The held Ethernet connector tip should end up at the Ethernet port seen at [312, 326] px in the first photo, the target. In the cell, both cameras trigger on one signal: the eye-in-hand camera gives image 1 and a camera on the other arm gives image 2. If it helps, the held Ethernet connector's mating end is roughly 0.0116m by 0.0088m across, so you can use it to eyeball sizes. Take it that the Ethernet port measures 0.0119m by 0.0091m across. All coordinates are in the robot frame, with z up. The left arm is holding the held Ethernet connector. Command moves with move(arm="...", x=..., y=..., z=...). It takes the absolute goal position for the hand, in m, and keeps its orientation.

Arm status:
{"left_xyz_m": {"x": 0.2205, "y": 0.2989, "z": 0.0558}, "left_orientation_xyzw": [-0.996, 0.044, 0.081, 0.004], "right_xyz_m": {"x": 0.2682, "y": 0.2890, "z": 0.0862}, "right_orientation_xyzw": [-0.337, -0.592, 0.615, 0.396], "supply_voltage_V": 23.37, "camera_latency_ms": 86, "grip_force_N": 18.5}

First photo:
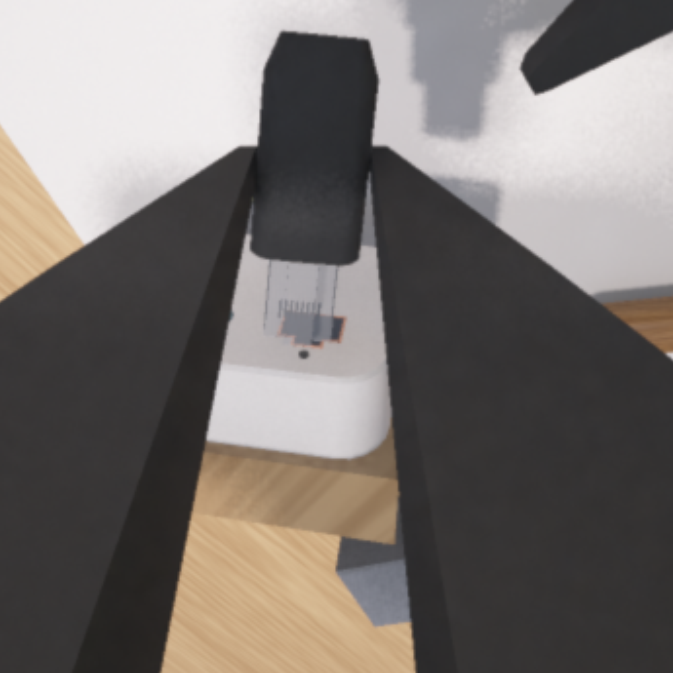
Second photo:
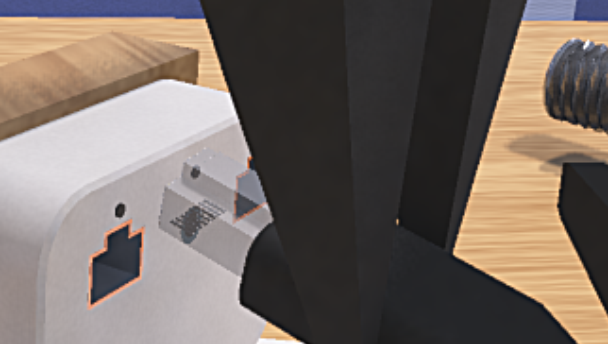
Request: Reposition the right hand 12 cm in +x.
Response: move(arm="right", x=0.3882, y=0.2890, z=0.0862)
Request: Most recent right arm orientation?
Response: [-0.337, -0.592, 0.615, 0.396]
